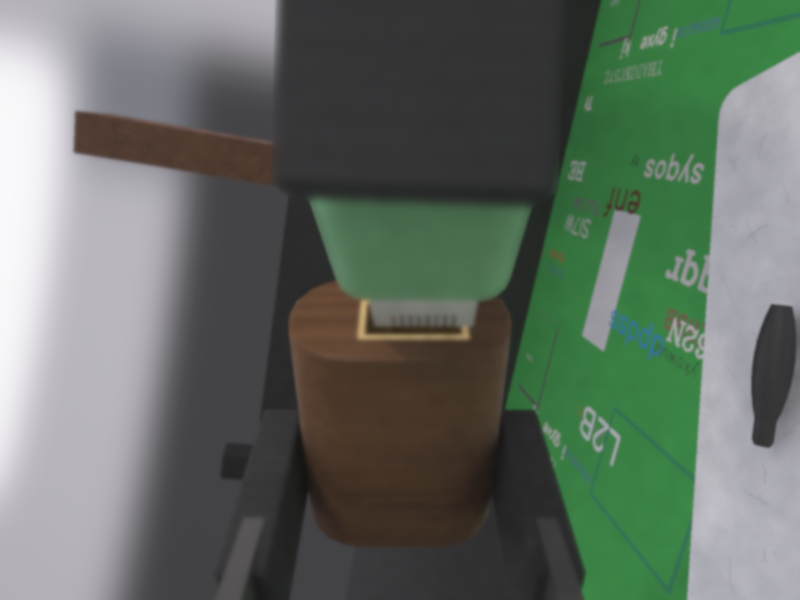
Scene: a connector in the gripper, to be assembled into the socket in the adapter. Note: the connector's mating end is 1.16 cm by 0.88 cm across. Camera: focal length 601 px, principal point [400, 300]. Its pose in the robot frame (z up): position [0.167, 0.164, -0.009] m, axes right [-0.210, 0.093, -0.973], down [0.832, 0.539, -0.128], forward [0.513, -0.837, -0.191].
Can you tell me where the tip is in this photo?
[423, 301]

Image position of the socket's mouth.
[412, 319]

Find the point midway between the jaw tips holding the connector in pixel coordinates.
[414, 219]

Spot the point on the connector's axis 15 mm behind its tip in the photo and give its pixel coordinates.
[422, 242]

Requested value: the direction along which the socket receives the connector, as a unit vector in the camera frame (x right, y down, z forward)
[0.00, 0.84, 0.54]

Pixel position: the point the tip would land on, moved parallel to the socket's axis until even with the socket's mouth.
[423, 327]

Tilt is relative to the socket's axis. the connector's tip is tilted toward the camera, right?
no

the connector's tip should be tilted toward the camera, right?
yes

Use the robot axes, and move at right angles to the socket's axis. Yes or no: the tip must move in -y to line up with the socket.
yes

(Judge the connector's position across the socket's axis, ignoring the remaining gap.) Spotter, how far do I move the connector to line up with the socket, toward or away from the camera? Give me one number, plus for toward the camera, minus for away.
-1.7 mm

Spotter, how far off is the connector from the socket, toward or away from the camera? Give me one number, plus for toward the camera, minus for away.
+1.7 mm

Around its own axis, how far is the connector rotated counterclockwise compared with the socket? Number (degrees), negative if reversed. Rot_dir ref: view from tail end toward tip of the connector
-2.0

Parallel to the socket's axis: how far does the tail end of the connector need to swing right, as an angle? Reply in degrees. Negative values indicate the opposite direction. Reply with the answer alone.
1.3

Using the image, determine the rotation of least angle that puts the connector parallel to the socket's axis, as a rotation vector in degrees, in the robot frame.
[7, -6, 33]

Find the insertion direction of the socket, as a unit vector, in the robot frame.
[0.98, 0.00, -0.21]

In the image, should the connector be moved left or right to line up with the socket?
Left

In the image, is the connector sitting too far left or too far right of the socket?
Right
